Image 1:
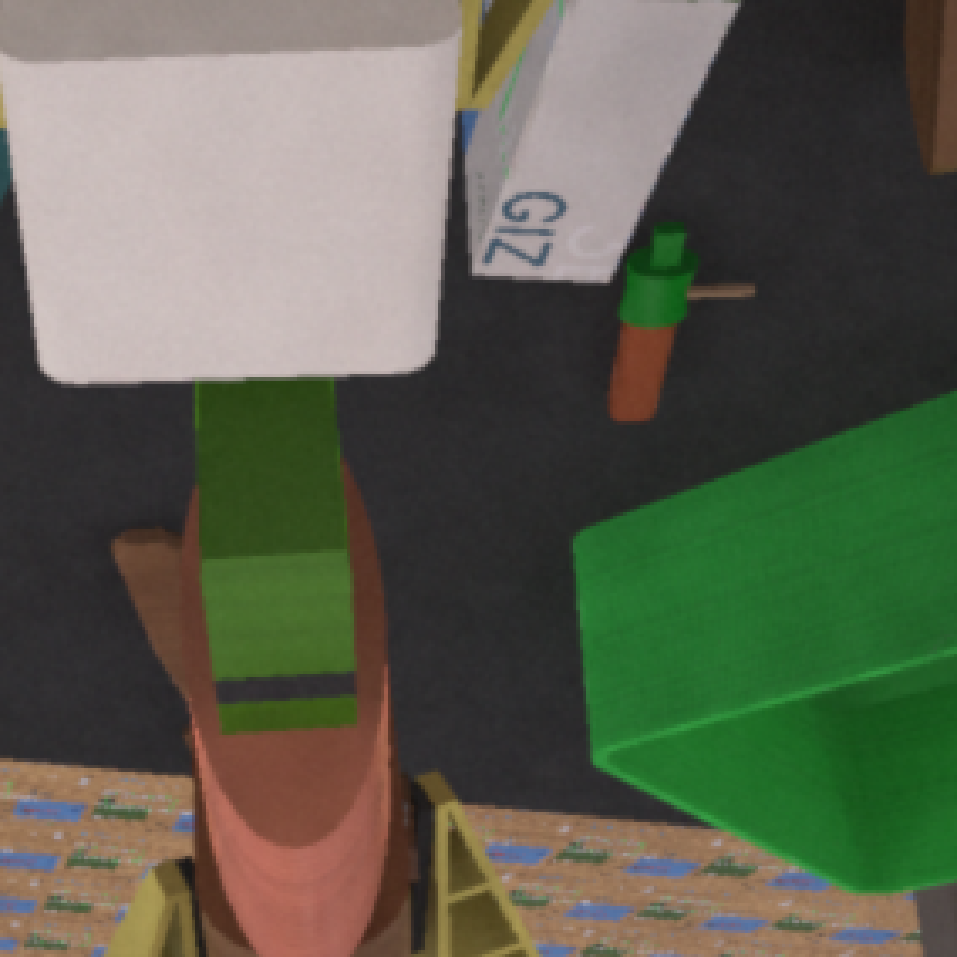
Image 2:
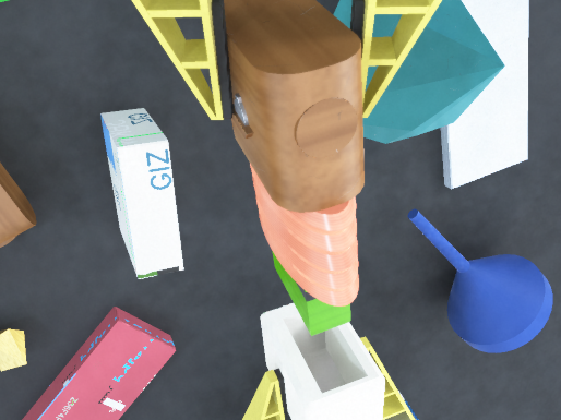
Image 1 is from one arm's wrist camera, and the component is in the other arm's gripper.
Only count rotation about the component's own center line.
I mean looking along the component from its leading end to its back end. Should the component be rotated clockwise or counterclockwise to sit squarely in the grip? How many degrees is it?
21 deg counterclockwise

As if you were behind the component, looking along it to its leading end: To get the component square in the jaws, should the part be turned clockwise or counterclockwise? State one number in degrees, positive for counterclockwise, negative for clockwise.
-21

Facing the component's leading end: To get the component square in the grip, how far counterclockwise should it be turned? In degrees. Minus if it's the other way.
21
